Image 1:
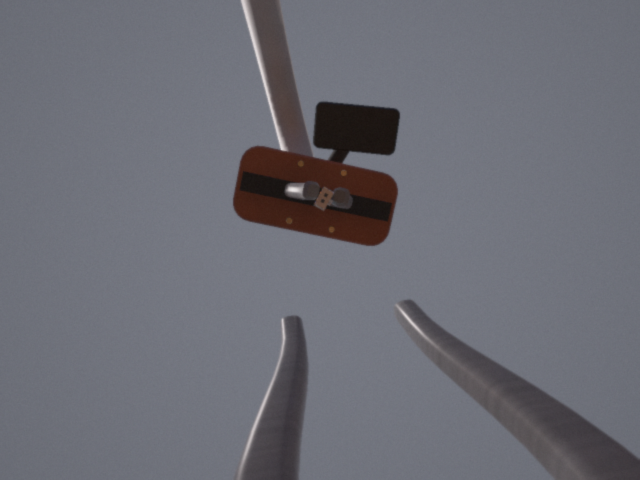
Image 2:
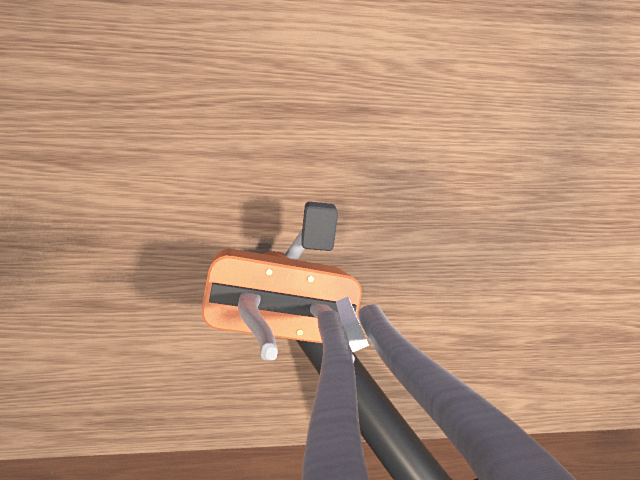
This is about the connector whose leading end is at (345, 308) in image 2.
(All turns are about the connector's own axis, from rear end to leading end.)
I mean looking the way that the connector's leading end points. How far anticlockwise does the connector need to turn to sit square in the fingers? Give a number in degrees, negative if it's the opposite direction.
-18

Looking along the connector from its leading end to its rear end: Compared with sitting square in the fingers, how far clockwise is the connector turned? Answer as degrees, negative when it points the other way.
18
